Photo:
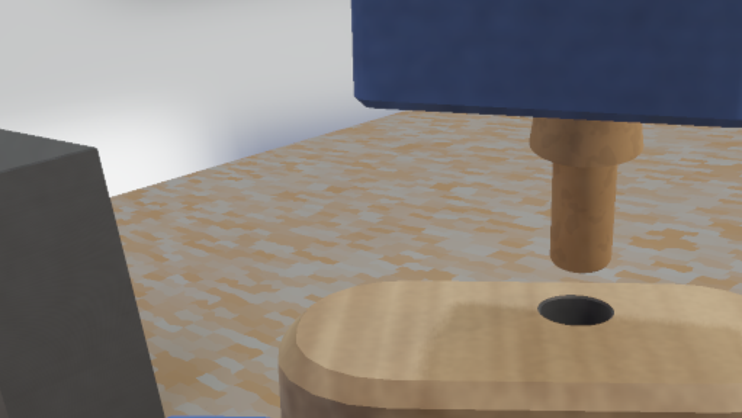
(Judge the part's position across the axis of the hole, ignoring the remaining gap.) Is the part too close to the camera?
No.

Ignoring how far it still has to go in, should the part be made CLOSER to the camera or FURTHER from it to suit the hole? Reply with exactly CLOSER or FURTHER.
CLOSER

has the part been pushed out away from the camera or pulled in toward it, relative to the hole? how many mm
pushed out away from the camera, 3 mm

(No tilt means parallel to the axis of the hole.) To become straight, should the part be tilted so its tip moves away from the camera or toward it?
It should be tilted so its tip moves toward the camera.
